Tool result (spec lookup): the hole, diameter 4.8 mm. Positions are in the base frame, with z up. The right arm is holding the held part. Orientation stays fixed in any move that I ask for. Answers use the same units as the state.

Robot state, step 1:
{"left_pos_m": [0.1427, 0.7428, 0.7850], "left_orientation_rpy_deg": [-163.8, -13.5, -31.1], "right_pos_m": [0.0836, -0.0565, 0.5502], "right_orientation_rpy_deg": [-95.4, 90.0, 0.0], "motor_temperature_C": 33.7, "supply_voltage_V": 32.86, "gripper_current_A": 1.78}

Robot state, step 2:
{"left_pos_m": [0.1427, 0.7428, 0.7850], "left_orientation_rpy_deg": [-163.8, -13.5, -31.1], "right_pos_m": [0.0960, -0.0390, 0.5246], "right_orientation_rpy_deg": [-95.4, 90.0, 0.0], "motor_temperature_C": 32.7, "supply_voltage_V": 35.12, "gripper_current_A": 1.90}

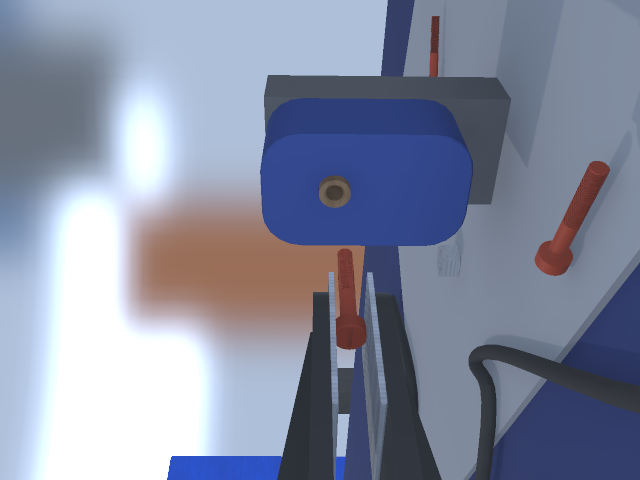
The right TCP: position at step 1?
[0.0836, -0.0565, 0.5502]
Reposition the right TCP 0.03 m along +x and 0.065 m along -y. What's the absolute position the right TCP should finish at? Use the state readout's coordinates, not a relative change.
[0.1260, -0.1040, 0.5246]
